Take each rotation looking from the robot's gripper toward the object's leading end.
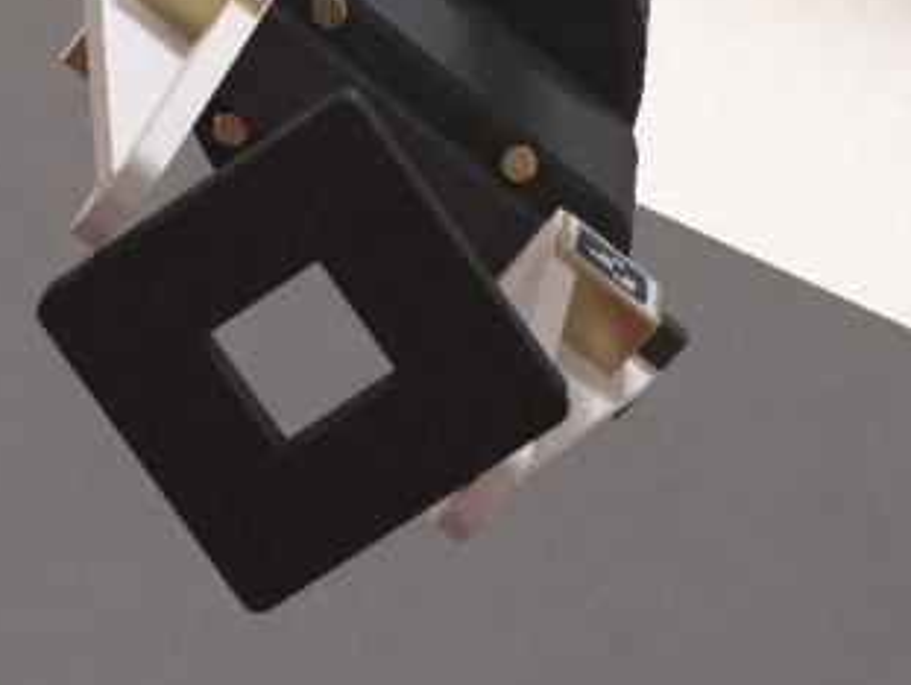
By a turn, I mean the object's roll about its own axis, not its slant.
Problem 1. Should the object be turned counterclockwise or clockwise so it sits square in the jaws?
Clockwise
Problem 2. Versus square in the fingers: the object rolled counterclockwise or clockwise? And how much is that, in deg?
Counterclockwise, 16 degrees
